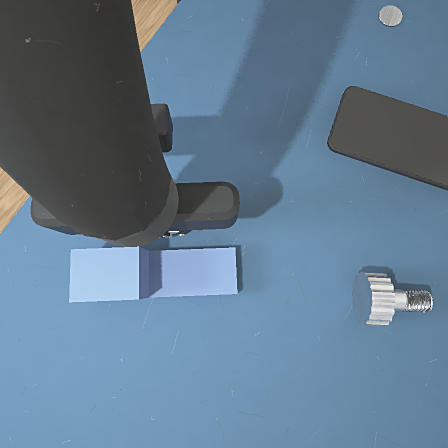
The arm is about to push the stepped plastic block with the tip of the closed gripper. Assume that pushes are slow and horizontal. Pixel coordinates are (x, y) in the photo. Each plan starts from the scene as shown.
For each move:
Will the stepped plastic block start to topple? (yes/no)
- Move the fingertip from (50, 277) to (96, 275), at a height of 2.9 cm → no
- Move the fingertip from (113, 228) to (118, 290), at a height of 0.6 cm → no
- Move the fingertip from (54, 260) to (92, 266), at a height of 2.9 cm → no
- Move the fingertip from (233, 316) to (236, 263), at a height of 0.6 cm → no
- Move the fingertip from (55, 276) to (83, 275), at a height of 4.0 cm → no
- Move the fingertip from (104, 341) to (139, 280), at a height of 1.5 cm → no
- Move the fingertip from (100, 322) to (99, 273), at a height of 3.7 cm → no
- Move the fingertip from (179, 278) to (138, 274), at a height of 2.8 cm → no
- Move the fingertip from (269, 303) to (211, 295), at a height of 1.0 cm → no
